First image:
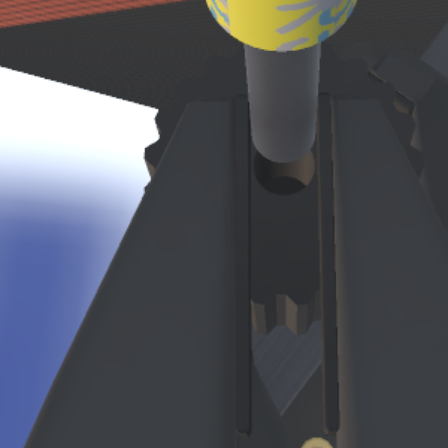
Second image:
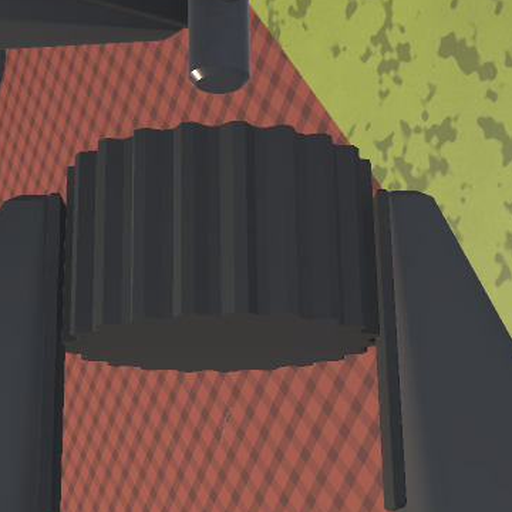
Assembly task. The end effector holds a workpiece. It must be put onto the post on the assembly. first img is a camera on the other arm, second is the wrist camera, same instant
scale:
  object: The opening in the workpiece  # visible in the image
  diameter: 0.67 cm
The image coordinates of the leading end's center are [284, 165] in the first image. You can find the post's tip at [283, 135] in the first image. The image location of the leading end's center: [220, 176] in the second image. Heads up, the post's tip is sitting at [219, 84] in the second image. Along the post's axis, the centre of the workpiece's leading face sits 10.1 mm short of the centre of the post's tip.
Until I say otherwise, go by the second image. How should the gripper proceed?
It's lined up and straight, so guide it straight on.
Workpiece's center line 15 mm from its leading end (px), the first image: [284, 203]
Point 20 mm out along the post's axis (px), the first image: [284, 191]
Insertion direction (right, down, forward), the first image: [0.02, -0.38, -0.92]
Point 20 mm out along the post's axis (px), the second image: [221, 271]
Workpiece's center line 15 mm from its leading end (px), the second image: [222, 322]
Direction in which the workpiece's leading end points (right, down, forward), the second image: [-0.03, -0.95, 0.31]
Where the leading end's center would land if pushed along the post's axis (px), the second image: [219, 84]
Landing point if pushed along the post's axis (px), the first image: [283, 135]
